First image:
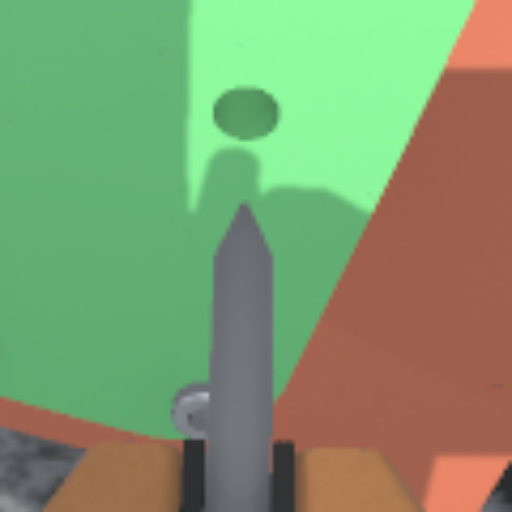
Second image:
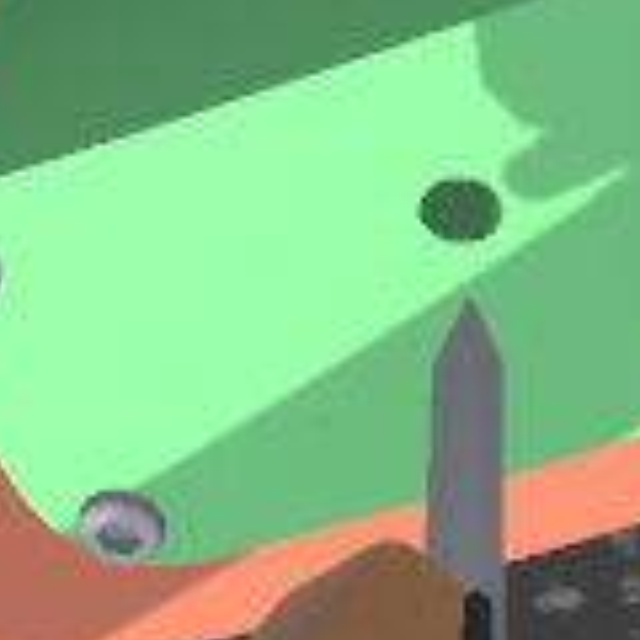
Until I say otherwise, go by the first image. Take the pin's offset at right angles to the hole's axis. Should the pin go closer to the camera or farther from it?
Closer
